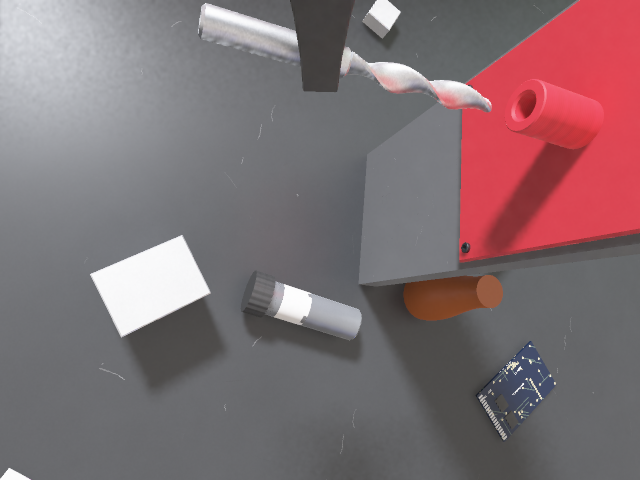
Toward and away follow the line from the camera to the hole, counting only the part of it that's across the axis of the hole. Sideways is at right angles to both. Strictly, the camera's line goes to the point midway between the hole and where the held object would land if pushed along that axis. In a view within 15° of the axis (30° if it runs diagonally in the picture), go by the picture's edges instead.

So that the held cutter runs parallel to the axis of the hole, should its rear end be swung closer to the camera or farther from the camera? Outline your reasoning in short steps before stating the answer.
If it were straight, the held cutter would be seen about 55° from end-on
It's seen about 53° from end-on
Its rear end leans 55 - 53 = 2° closer to the camera, so its leading end points farther from the camera
Answer: Farther
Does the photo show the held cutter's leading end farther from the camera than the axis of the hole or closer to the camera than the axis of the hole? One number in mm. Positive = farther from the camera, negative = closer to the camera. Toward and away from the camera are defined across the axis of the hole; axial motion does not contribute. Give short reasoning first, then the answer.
Leading end at [484, 104], hole at [523, 105]
Gap along the axis ≈ 10.4 mm
Pushed straight in, it lands at [511, 113]
Its miss has a component of 7.9 px farther from the camera
Scale that way ≈ 2.13 px/mm
Offset = 7.9 / 2.13 = 3.7 mm
Answer: 3.7
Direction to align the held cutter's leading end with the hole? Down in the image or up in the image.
Up
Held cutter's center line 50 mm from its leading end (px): [336, 60]
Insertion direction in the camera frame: [0.93, 0.15, 0.34]
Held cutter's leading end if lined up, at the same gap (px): [496, 96]
